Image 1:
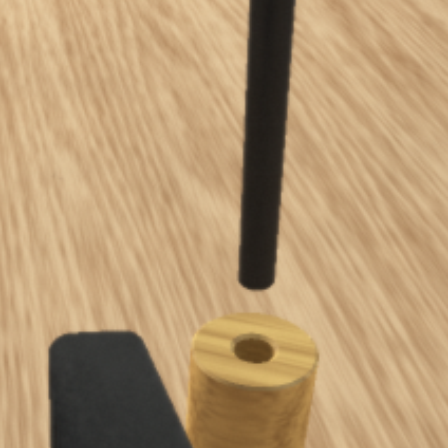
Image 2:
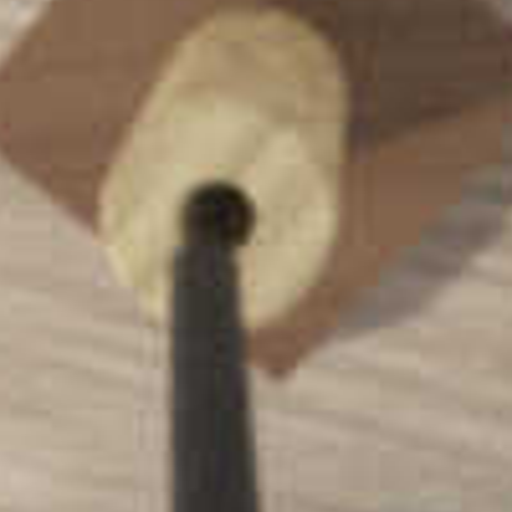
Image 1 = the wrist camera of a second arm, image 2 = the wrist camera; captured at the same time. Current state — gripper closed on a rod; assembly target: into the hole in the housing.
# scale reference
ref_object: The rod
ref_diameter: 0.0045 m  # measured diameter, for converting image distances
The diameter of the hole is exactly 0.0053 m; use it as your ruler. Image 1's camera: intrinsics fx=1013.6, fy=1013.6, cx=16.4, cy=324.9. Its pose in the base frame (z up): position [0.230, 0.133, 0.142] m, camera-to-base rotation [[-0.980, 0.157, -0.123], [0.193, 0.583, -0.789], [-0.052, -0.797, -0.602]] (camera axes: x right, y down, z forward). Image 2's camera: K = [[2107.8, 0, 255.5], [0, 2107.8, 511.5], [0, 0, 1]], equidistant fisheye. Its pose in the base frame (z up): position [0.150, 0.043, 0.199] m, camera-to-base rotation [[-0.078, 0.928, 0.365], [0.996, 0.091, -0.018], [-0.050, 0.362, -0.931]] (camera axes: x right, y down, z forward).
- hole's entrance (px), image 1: [254, 347]
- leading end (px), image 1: [256, 280]
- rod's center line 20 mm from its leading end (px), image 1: [264, 144]
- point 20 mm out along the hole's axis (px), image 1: [269, 215]
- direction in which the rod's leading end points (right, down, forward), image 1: [0.12, 0.72, 0.68]
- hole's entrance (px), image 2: [219, 219]
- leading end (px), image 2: [204, 268]
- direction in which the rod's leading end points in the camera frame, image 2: [-0.04, -0.45, 0.89]
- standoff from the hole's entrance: 11 mm
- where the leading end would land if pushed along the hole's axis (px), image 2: [216, 229]
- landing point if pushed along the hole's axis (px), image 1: [248, 347]
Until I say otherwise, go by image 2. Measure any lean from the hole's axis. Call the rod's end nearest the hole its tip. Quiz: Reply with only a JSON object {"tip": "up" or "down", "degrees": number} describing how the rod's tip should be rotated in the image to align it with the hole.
{"tip": "down", "degrees": 5.4}
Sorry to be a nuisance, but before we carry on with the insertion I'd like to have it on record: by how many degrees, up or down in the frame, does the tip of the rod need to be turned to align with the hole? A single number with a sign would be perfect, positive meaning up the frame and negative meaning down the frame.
-5.4°
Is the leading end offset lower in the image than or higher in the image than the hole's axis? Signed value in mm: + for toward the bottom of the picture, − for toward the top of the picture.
1
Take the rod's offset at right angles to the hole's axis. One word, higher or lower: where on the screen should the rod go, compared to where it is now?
higher
